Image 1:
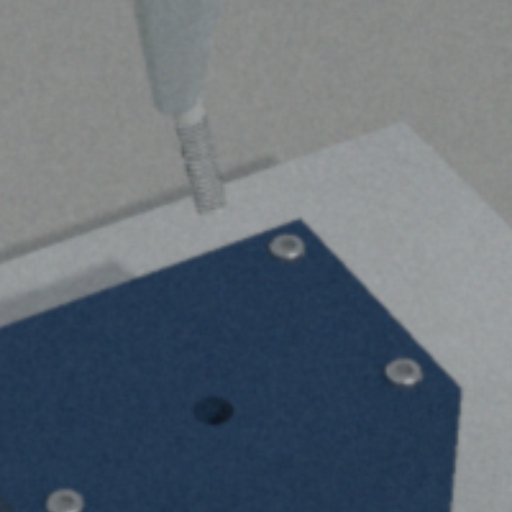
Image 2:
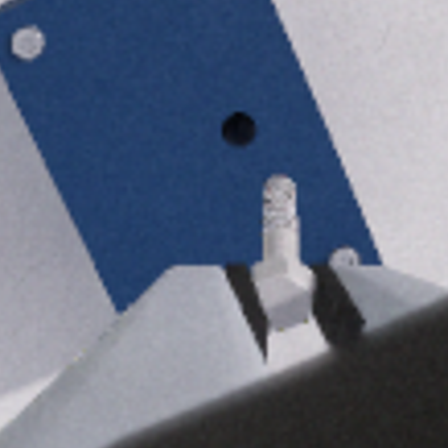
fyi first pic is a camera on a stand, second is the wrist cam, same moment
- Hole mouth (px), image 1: [213, 410]
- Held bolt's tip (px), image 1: [211, 207]
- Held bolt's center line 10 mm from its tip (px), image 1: [194, 136]
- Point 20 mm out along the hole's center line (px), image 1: [215, 290]
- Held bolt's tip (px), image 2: [278, 190]
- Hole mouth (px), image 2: [239, 130]
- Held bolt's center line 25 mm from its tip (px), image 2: [281, 299]
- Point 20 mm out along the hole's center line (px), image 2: [256, 159]
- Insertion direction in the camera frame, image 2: [0.00, -0.20, 0.98]
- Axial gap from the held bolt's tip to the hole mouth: 33.8 mm
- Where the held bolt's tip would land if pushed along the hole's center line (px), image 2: [244, 134]
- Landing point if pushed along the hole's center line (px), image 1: [208, 415]
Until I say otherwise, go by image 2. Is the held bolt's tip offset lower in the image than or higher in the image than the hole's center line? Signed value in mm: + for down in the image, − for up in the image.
0.7
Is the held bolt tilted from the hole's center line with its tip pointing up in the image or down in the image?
Up
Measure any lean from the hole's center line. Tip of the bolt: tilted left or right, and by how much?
Right by 7°
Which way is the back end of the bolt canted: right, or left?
It's canted left.
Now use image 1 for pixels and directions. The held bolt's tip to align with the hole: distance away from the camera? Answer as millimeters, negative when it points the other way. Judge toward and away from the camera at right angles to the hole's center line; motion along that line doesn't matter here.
1.0
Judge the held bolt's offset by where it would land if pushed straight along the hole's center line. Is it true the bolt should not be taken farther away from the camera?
No
